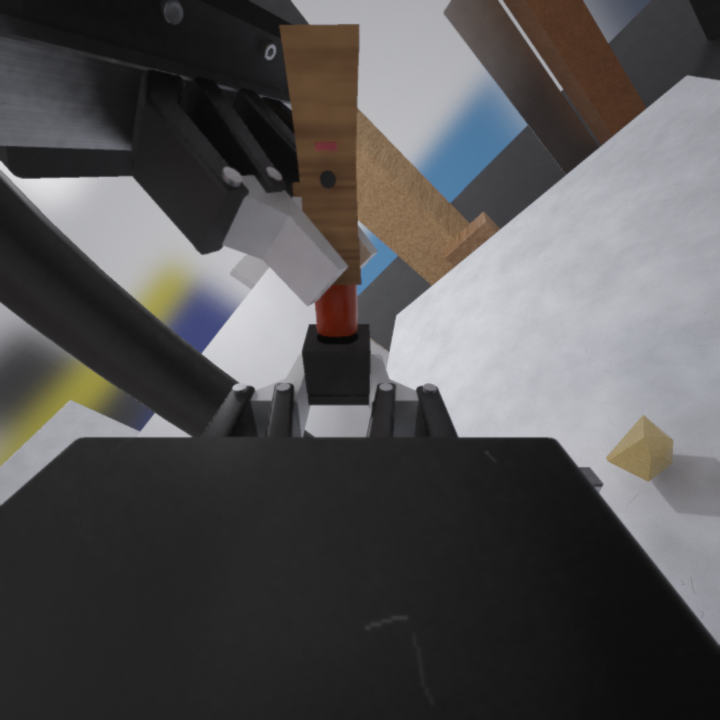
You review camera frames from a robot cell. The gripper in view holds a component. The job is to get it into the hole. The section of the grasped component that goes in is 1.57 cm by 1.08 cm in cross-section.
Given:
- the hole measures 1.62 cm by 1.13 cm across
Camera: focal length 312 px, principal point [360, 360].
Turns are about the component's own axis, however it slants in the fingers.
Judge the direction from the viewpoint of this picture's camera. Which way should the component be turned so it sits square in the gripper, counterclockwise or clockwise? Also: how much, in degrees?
Clockwise, 27 degrees
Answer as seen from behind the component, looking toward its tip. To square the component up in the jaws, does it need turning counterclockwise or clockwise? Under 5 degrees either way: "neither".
Clockwise
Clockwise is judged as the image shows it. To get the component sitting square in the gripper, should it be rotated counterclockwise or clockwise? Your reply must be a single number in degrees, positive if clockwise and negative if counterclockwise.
27
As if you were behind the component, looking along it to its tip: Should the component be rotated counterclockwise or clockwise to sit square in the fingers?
Clockwise
